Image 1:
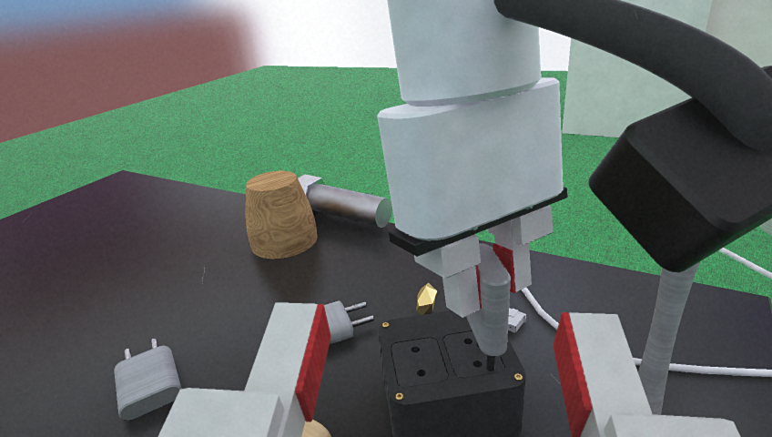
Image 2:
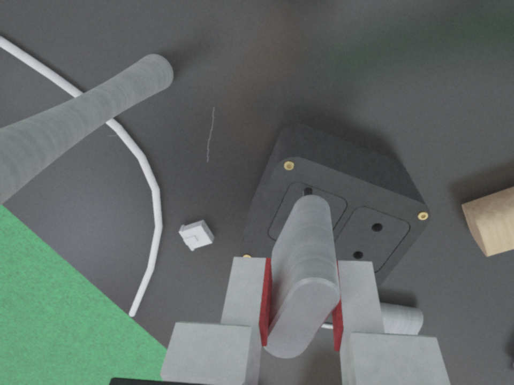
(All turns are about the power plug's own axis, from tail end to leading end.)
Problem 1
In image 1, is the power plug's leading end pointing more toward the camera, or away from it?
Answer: away

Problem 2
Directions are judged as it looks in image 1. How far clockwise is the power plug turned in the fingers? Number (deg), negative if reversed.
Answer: +22

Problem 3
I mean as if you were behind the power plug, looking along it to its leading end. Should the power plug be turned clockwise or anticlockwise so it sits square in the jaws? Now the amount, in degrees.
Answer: anticlockwise, 22 deg
